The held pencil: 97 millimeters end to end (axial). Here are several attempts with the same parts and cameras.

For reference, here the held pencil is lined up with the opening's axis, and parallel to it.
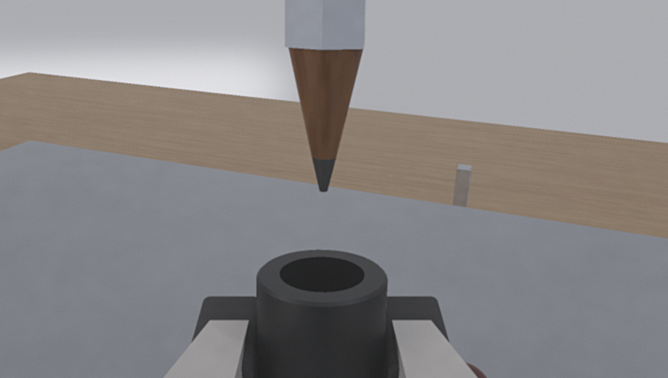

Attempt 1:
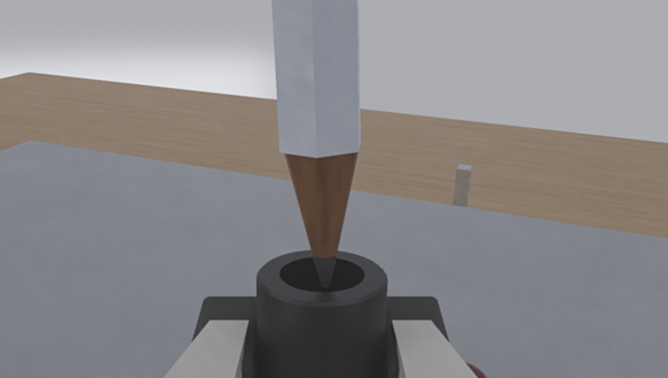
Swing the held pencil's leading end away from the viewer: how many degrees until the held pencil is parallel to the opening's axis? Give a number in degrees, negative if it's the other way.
-0.3
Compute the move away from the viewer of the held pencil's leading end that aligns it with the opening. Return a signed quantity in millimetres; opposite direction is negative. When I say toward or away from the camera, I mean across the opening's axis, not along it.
4
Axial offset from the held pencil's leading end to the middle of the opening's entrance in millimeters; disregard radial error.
0 mm

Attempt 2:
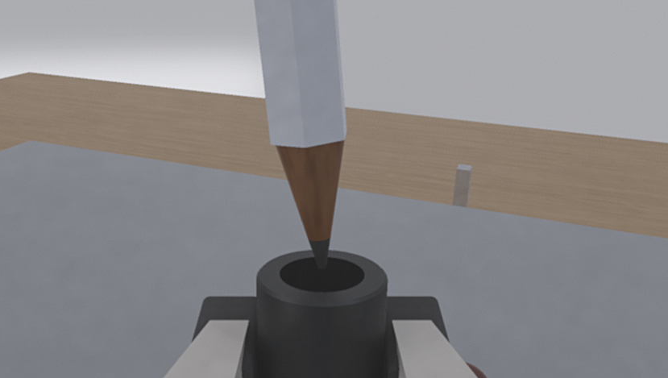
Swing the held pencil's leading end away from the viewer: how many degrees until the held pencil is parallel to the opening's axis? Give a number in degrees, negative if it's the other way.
-1.0
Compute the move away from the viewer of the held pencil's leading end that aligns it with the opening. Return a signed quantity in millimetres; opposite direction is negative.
-2
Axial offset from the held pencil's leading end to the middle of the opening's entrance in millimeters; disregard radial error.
0 mm

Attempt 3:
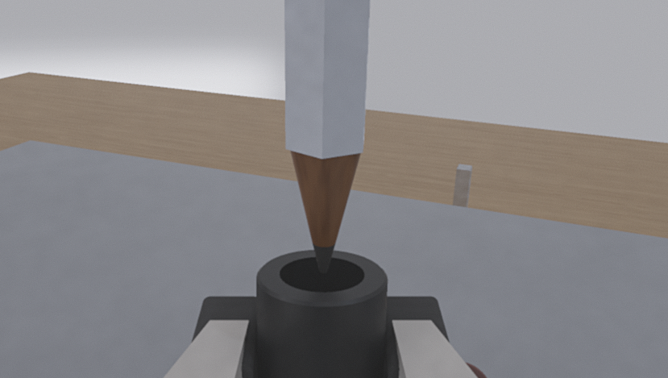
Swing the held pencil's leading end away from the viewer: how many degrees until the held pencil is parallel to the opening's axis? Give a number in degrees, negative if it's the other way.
-7.1
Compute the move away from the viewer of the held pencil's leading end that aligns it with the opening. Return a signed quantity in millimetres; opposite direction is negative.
0
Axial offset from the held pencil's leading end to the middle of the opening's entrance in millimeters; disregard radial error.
0 mm

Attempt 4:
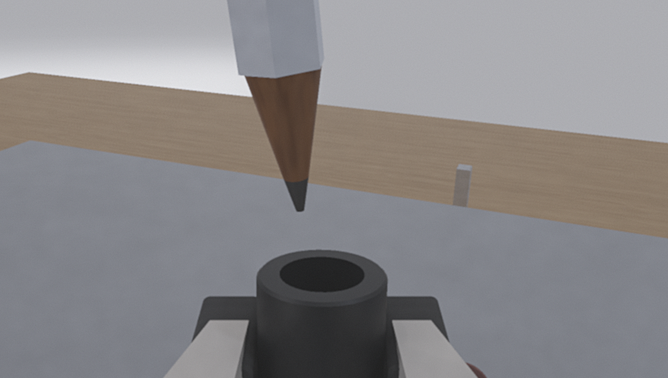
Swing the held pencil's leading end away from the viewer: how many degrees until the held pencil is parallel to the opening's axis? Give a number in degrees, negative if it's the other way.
-6.4
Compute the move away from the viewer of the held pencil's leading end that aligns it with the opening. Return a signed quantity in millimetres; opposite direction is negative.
3
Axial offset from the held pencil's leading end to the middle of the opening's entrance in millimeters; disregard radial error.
10 mm

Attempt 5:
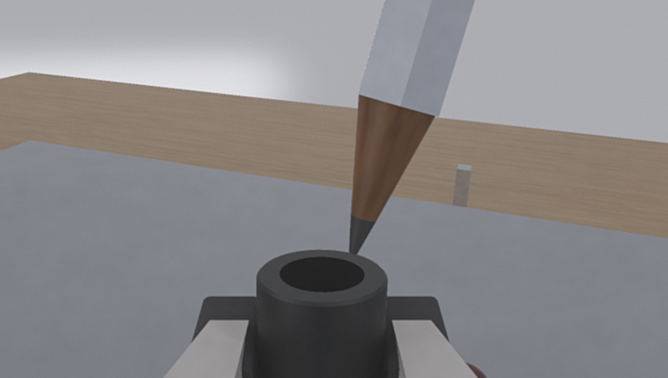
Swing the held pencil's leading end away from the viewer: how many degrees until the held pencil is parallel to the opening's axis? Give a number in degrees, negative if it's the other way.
7.2
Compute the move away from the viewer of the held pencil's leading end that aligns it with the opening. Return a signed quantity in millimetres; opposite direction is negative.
8
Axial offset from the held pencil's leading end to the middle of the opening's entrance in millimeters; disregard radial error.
6 mm

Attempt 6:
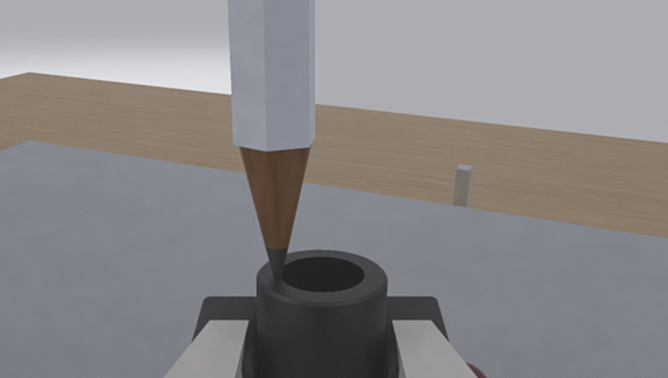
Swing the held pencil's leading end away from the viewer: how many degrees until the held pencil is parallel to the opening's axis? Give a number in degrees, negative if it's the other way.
-0.1
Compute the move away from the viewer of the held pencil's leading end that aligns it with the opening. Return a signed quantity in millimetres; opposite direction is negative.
1
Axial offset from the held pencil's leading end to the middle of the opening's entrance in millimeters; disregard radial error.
0 mm

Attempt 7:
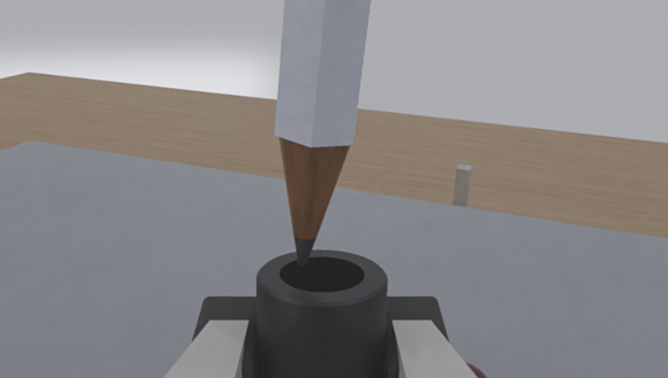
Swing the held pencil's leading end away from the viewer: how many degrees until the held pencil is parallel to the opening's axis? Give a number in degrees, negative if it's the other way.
-6.3
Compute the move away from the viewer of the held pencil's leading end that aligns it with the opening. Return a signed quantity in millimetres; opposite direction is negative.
1
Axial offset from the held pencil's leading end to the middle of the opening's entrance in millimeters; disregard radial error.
2 mm
